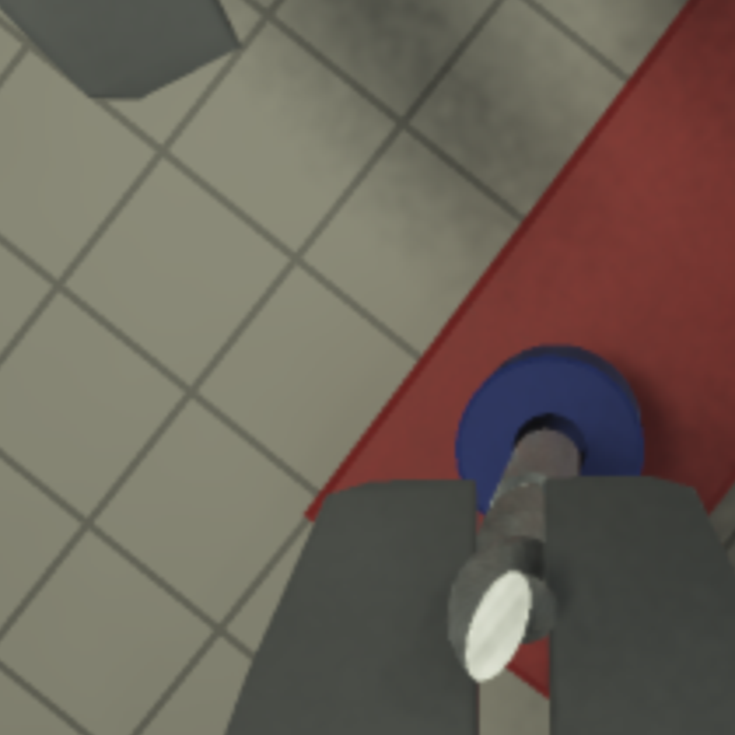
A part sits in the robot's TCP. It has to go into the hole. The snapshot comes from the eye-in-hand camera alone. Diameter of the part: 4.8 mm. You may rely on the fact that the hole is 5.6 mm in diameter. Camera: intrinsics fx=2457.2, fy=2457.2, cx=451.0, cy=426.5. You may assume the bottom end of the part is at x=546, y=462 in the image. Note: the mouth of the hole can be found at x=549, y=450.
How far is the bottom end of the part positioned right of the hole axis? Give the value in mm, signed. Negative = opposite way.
0
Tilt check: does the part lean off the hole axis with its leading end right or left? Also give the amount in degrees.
0°
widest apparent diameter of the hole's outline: 74 px
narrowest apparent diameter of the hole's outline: 73 px
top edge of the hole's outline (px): x=549, y=413
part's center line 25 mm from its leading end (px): x=535, y=500
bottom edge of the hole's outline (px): x=549, y=487
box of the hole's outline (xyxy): [512, 413, 586, 487]
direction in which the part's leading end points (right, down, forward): [0.07, -0.08, 0.99]
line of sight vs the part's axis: 5°
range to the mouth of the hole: 18.5 cm
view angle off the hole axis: 5°
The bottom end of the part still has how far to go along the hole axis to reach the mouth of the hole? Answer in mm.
Hard to tell from nearly end-on: probably 6 to 26 mm. A look from the side would settle it.
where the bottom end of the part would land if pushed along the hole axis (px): x=550, y=450
